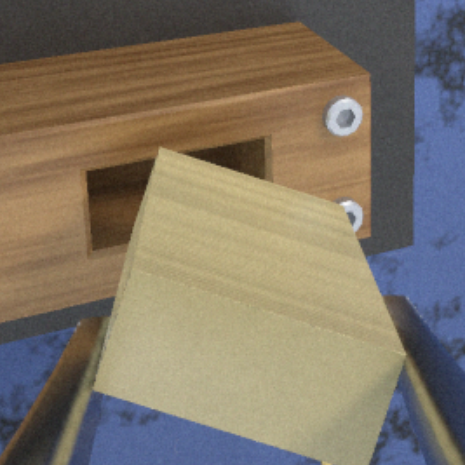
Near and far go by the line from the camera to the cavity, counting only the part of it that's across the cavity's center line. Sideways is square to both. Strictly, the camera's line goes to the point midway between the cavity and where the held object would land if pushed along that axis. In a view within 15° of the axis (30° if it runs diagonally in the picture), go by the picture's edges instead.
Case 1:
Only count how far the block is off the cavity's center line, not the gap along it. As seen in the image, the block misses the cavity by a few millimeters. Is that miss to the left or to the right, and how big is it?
To the right, 5 mm
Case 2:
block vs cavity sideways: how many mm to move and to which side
5 mm, left
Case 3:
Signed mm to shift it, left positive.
5 mm
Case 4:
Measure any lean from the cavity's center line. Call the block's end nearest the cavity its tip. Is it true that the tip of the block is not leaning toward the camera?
Yes
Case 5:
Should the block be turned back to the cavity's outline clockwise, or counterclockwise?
counterclockwise
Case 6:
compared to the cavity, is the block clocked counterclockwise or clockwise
clockwise
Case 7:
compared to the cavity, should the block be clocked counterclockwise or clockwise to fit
counterclockwise
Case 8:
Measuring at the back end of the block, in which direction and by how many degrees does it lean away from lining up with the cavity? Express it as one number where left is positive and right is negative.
+11°
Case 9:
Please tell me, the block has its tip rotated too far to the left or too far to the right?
Too far to the right.
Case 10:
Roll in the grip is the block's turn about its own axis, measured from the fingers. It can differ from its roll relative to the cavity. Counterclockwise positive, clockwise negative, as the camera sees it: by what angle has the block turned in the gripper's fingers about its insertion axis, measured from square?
-22°
